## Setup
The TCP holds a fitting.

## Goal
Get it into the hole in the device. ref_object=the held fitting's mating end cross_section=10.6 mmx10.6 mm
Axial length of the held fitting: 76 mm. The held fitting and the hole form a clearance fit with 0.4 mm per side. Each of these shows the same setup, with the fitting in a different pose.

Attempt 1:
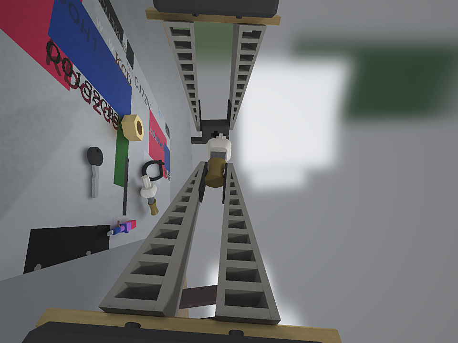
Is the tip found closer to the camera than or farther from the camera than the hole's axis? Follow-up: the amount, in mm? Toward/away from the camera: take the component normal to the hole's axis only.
Closer, 7.2 mm
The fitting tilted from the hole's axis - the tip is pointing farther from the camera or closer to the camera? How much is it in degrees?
Farther, 2.7°
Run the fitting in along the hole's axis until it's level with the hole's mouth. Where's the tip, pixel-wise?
[218, 128]

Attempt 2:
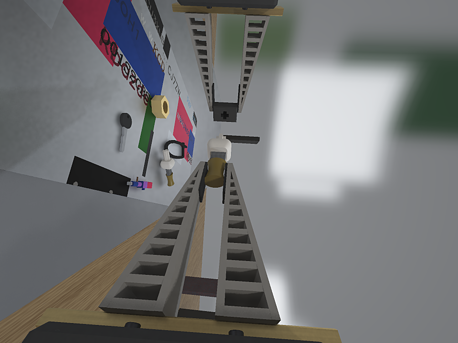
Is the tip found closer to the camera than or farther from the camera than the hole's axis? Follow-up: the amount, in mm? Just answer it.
0.0 mm
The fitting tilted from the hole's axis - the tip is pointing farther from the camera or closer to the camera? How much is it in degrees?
0.0°
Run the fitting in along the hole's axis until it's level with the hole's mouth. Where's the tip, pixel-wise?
[224, 115]

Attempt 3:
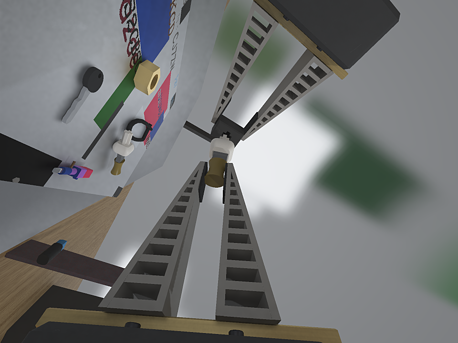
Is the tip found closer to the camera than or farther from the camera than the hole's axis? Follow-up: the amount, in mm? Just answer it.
Closer, 1.2 mm
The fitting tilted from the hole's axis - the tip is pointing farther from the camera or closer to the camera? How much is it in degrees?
Farther, 1.2°
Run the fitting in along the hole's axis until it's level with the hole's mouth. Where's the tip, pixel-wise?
[225, 134]

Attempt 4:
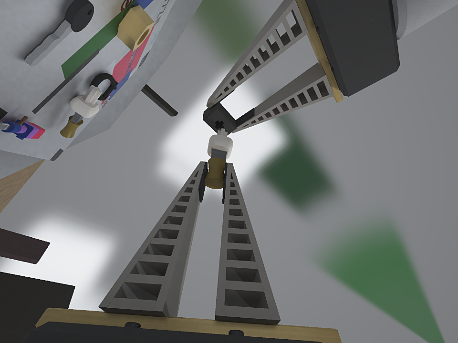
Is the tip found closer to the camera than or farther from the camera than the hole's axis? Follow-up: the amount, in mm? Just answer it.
Farther, 3.5 mm
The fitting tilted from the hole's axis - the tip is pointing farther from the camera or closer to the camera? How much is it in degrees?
Closer, 0.2°
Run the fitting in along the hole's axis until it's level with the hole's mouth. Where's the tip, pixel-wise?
[222, 127]

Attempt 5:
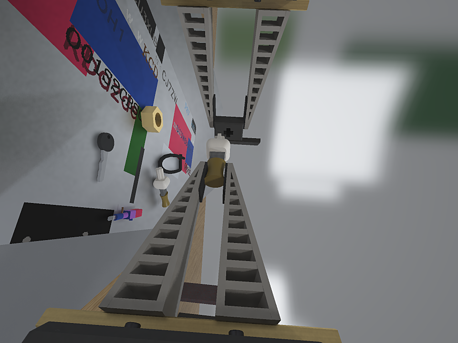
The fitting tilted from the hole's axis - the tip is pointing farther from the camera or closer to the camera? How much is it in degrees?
0.0°
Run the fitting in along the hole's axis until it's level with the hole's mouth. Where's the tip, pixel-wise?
[220, 132]

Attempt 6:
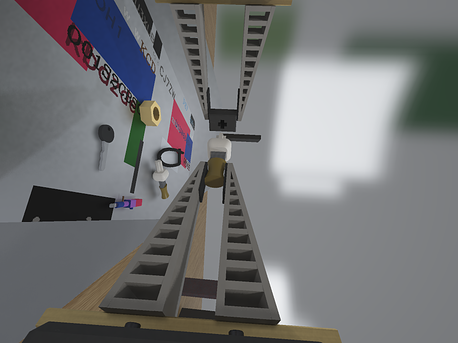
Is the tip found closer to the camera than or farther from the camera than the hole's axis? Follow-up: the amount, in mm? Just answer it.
Farther, 2.1 mm
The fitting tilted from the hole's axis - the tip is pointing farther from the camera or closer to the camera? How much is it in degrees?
0.0°
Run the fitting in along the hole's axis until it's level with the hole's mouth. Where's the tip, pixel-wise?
[222, 126]

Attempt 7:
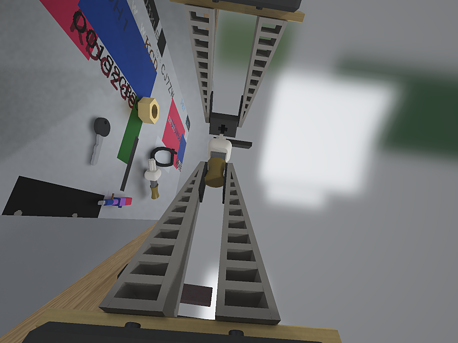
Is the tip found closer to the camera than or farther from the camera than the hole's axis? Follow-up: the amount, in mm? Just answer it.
Farther, 0.3 mm
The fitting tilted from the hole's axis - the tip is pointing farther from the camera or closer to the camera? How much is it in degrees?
0.0°
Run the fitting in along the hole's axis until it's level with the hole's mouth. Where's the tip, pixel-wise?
[222, 129]
